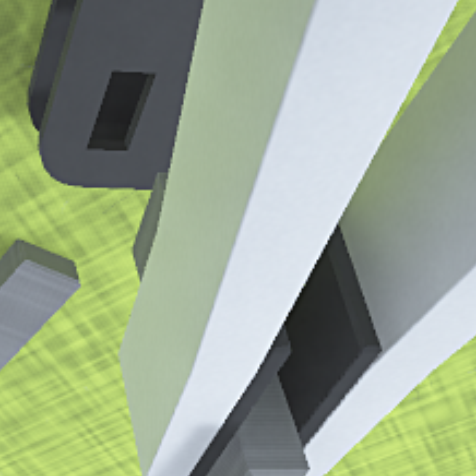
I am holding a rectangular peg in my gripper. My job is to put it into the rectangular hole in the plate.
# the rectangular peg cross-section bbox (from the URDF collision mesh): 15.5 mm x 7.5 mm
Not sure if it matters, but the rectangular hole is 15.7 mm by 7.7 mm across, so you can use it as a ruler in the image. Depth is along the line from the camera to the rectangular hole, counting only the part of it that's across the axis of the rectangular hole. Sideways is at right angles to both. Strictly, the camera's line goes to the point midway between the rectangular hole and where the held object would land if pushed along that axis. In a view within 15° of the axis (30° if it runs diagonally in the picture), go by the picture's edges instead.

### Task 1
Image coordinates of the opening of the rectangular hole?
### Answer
(120, 112)
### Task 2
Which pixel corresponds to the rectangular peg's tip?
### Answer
(167, 209)
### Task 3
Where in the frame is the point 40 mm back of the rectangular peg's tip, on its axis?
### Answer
(228, 411)
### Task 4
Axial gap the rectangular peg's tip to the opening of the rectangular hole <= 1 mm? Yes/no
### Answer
no
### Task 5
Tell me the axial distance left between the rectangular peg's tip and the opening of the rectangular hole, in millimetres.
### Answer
29.7 mm
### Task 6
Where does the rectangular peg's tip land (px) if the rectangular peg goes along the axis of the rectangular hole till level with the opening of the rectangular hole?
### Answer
(127, 96)
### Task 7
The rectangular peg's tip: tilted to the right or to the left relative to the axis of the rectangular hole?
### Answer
right
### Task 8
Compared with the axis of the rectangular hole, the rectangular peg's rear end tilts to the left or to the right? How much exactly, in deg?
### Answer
left, 2 degrees
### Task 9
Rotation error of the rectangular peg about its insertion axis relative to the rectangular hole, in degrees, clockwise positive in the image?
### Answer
-4
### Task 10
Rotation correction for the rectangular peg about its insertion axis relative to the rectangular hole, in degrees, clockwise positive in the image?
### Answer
+4
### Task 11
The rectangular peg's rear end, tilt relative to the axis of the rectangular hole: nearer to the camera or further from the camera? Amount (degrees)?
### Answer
further, 1 degree
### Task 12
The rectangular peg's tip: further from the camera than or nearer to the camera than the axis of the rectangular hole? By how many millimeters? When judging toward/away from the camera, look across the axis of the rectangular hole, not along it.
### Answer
nearer, 2.5 mm
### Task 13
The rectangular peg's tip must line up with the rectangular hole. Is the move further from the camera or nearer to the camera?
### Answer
further
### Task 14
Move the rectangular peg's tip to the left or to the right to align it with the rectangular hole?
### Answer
left
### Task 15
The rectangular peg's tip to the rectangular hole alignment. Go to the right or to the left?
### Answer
left
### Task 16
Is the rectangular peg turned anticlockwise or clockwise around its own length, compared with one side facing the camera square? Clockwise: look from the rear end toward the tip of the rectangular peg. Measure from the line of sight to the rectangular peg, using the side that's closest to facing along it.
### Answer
clockwise
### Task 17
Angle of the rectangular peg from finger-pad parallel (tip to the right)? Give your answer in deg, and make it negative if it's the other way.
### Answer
0
